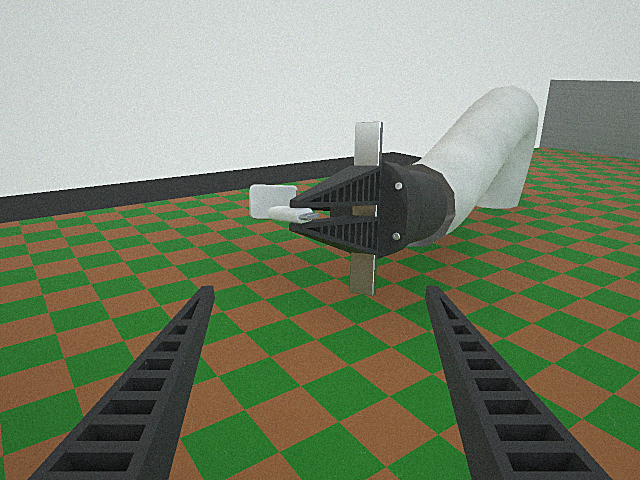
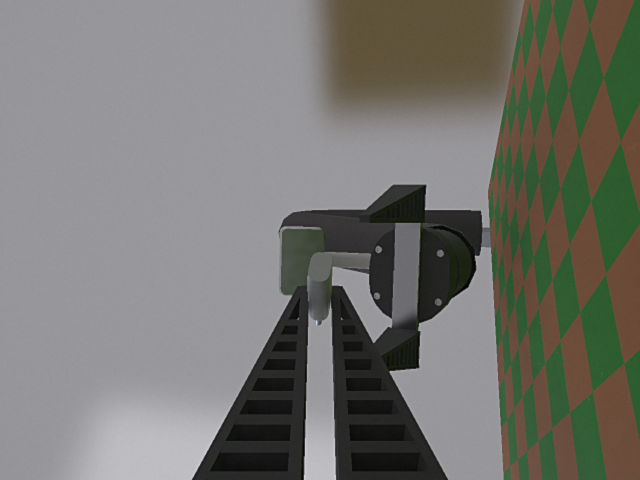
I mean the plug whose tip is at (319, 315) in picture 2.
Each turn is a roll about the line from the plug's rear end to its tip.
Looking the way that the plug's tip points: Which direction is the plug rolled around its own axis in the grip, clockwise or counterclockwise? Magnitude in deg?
Clockwise, 11.0°

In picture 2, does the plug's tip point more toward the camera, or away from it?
Away

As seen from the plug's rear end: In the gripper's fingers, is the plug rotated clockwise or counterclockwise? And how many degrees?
Clockwise, 11.0°

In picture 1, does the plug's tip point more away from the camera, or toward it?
Toward
